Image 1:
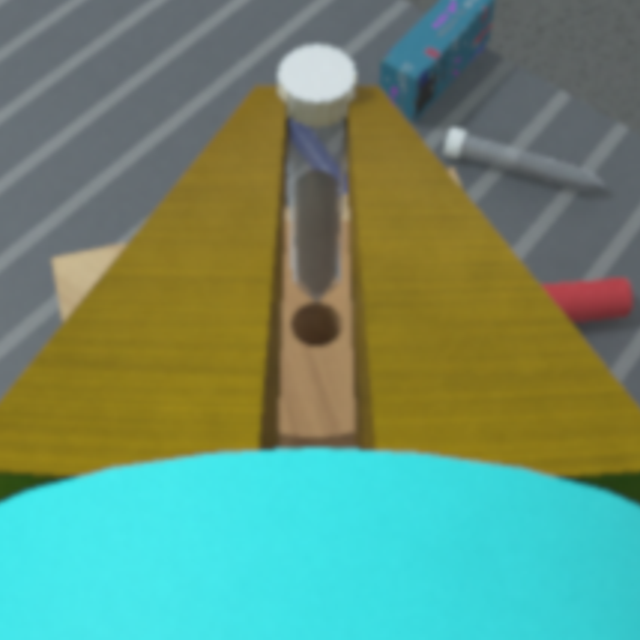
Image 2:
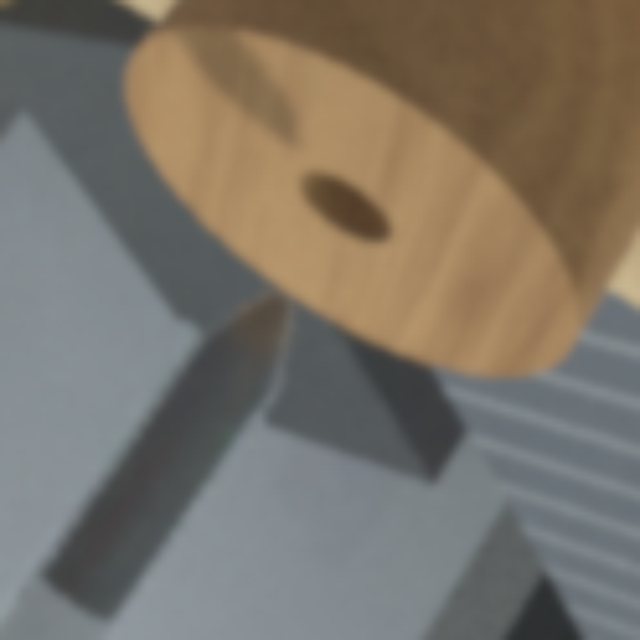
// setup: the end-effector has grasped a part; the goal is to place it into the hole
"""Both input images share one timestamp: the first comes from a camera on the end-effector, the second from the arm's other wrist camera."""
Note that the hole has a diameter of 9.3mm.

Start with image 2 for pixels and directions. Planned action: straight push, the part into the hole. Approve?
Yes. It's lined up and straight, so slide it straight in.
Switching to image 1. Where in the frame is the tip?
(316, 296)
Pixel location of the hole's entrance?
(316, 324)
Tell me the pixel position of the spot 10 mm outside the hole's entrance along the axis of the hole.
(316, 295)
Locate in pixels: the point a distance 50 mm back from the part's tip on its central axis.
(317, 105)
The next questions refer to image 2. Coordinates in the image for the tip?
(285, 294)
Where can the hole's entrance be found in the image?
(344, 207)
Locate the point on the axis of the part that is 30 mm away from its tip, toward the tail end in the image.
(86, 583)
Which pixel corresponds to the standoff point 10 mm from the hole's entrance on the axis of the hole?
(284, 296)
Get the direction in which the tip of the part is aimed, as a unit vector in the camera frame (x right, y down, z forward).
[0.55, -0.79, 0.27]
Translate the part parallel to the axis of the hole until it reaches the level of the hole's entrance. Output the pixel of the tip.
(344, 207)
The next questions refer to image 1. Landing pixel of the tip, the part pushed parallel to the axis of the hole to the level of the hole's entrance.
(316, 324)
